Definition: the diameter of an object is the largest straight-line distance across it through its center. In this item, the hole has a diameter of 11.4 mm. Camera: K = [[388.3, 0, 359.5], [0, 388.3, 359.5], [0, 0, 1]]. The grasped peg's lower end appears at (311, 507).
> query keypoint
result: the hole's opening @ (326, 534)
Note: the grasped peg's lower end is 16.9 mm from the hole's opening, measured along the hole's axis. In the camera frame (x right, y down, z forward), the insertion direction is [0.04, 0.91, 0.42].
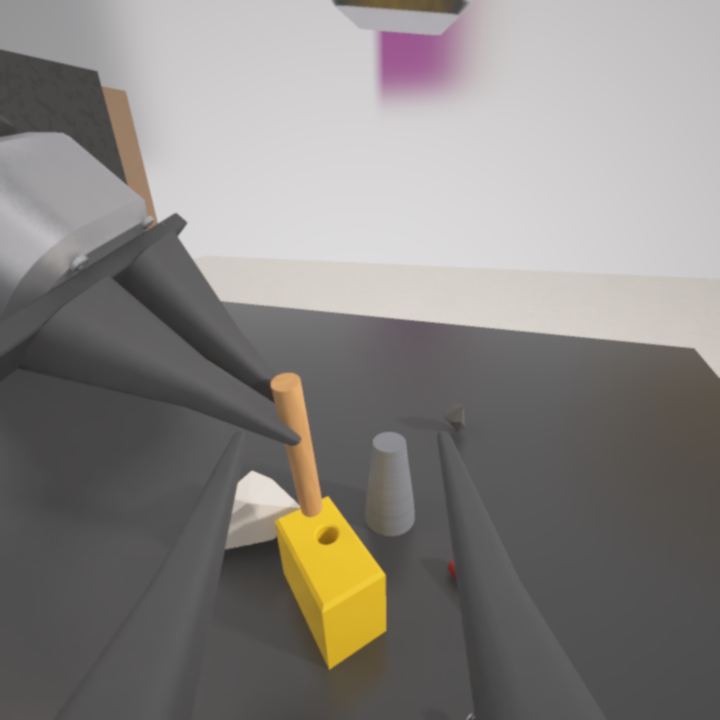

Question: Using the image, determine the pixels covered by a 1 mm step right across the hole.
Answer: 2.0

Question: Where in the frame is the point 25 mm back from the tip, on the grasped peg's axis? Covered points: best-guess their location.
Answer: (305, 475)

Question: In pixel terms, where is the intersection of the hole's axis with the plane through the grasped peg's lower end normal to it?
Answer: (324, 509)

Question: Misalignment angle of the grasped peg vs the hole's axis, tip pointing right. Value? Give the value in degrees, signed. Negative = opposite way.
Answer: 2.6

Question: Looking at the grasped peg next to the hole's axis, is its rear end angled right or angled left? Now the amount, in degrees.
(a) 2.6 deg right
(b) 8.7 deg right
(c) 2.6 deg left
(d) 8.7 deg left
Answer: c

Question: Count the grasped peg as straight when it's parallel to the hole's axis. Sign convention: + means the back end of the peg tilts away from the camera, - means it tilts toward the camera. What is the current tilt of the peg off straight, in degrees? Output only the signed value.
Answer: -11.3

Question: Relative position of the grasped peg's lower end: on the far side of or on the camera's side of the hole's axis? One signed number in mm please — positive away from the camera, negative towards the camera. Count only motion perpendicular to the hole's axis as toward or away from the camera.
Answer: 2.8

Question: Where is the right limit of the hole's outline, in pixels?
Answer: (338, 532)

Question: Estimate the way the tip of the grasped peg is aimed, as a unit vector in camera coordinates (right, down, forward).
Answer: [0.05, 0.80, 0.59]

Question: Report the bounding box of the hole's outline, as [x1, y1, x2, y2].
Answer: [315, 525, 338, 543]

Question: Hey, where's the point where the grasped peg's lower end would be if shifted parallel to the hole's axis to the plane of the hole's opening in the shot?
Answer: (314, 531)
